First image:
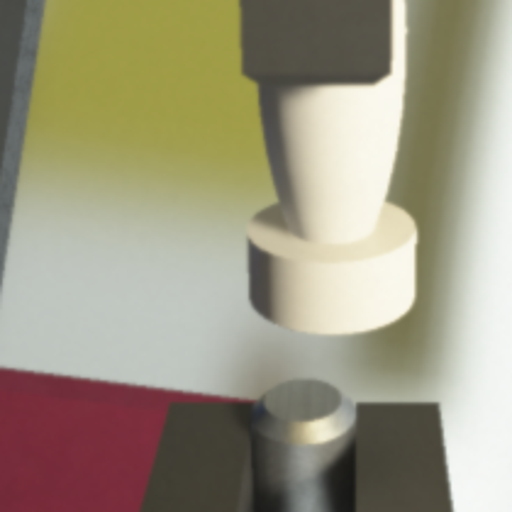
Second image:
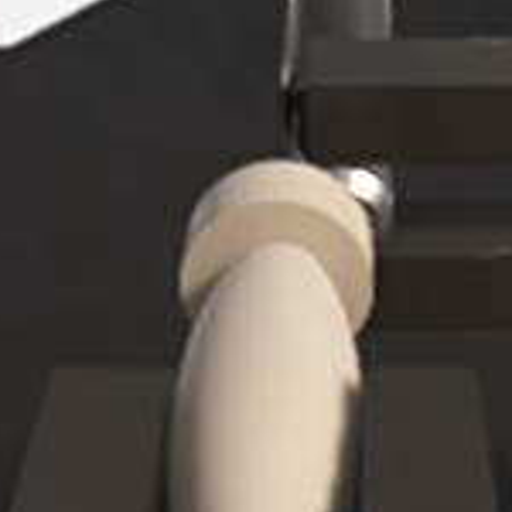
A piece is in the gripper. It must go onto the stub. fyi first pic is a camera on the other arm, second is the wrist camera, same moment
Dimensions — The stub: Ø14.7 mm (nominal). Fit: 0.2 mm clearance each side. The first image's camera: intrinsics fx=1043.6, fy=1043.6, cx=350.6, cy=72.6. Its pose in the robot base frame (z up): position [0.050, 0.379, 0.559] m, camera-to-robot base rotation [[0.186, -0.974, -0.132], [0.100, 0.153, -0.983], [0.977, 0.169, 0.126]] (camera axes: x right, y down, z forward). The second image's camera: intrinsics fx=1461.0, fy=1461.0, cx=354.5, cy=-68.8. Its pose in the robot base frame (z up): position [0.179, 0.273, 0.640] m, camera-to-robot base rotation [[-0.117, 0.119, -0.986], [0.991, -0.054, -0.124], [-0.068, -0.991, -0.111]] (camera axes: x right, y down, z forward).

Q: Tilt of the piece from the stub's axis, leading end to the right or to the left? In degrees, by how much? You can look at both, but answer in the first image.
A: 0 degrees
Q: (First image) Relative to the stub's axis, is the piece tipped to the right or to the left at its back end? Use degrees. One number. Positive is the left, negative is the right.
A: 0
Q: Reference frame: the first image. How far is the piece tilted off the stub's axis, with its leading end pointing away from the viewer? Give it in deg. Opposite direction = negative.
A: 0
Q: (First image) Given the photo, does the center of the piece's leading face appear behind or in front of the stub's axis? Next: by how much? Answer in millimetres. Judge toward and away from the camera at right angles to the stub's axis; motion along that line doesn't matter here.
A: 7.7 mm behind
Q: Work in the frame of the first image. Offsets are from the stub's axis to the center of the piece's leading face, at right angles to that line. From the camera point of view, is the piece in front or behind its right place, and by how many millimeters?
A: Behind, 7.7 mm
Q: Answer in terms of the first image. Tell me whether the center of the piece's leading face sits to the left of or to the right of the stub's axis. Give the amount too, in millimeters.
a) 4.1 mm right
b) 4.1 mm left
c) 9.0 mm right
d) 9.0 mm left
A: a
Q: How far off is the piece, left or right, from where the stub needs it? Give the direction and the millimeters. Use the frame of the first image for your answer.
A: 4.1 mm right
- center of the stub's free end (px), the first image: (303,399)
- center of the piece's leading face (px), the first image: (331,294)
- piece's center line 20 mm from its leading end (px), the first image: (330,161)
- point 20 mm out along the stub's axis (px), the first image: (301,267)
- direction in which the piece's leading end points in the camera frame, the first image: [0.00, 0.96, 0.26]
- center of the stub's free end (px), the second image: (340,224)
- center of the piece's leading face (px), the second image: (279,243)
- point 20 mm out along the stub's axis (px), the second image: (340,303)
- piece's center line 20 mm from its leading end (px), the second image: (273,330)
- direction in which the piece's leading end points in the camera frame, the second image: [-0.01, -0.30, 0.95]
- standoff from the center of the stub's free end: 12.0 mm
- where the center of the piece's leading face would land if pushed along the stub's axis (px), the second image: (283,198)
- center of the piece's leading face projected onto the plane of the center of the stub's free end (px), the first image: (331,368)
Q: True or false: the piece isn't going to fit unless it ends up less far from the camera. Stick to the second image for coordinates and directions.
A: False
